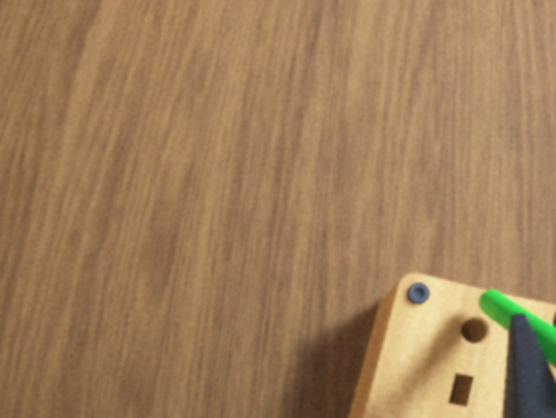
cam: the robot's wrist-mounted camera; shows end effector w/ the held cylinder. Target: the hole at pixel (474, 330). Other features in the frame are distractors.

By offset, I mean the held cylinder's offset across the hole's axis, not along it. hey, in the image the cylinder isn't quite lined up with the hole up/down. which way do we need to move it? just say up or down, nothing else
down

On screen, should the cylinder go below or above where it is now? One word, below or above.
below

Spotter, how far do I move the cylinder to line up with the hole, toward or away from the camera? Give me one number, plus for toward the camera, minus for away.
+4.3 mm

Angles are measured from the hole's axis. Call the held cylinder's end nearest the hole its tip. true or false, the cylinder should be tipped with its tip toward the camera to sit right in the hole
true

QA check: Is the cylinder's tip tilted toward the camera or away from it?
The tip is tilted 8° away from the camera.

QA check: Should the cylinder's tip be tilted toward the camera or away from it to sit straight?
The tip should be tilted 8° toward the camera.

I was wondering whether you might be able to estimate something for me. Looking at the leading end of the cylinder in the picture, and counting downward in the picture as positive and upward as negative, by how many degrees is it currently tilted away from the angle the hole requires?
-18°

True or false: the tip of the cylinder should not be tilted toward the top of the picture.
True
